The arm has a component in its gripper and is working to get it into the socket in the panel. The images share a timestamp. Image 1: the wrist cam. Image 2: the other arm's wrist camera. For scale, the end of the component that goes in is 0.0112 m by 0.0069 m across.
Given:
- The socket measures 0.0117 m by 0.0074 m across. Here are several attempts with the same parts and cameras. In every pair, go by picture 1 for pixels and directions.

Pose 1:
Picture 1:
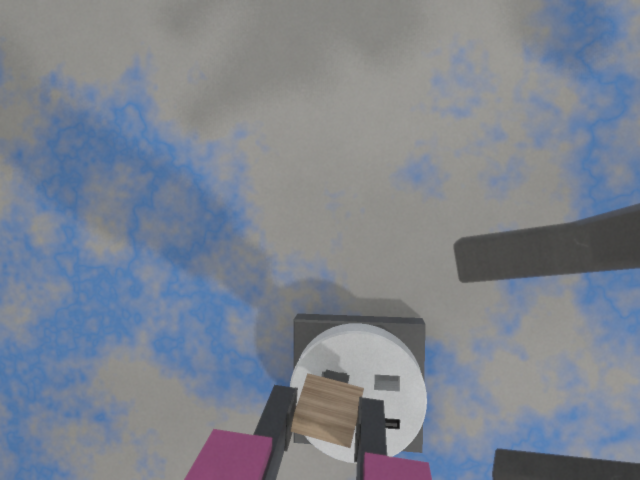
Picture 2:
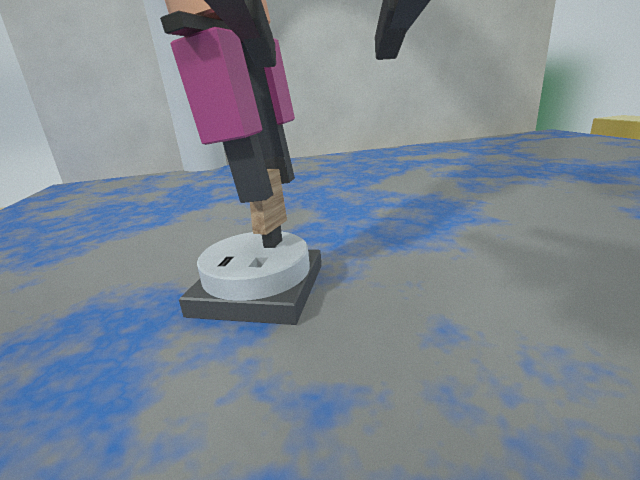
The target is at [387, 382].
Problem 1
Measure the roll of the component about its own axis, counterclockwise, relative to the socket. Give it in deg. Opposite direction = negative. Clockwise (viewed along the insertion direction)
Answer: -11
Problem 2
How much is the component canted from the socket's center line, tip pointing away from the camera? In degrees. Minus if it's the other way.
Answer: 0
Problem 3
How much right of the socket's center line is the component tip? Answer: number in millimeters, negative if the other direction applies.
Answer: -23.2
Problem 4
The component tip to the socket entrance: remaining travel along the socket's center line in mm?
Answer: 0.4 mm

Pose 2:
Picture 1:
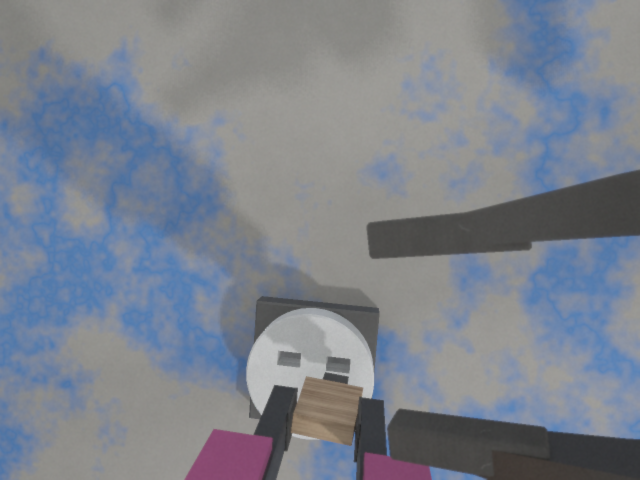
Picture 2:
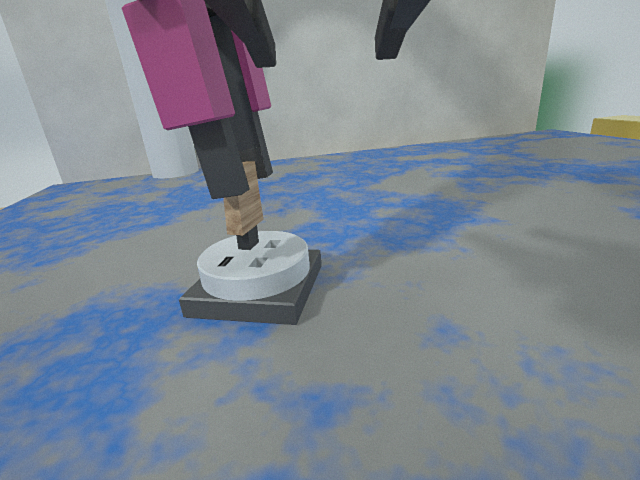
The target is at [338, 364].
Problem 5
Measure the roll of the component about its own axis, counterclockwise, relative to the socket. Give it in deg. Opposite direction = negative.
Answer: -3
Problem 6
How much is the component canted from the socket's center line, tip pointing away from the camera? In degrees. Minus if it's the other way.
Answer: 1
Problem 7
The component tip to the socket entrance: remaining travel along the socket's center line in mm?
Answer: 9.5 mm

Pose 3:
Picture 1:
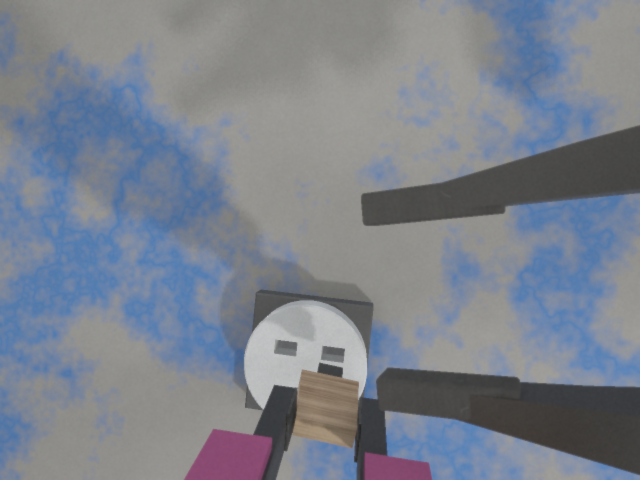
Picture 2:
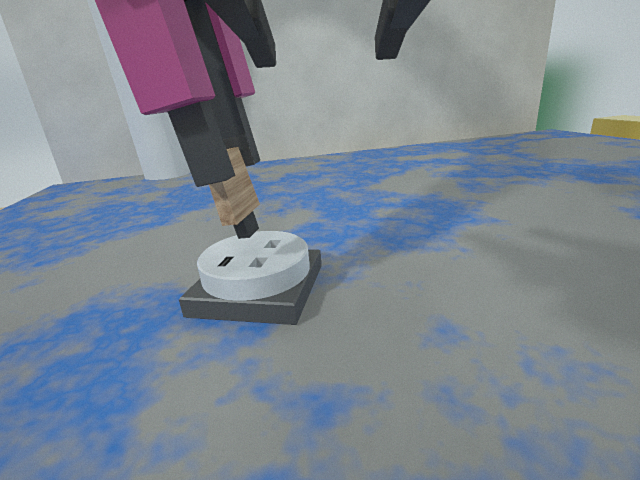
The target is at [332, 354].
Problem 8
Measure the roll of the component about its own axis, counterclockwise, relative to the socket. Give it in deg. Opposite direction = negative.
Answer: -6
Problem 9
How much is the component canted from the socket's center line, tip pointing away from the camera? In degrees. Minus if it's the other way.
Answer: -9
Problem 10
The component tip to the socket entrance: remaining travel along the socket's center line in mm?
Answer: 16.8 mm

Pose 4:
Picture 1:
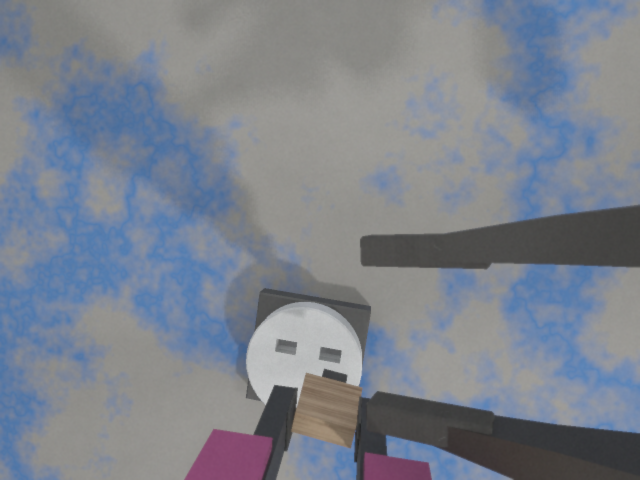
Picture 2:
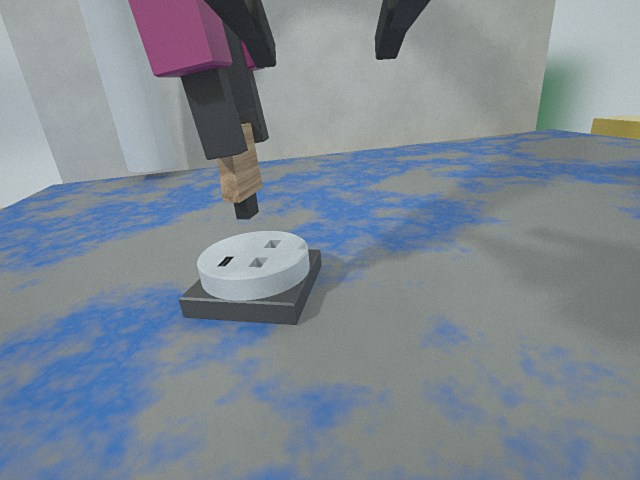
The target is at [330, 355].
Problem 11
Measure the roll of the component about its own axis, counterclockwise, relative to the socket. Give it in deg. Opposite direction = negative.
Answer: -4
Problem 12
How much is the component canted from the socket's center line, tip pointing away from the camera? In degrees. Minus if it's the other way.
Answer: -1
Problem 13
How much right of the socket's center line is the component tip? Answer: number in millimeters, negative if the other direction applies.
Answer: 4.5
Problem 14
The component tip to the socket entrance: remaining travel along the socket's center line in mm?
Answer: 28.4 mm
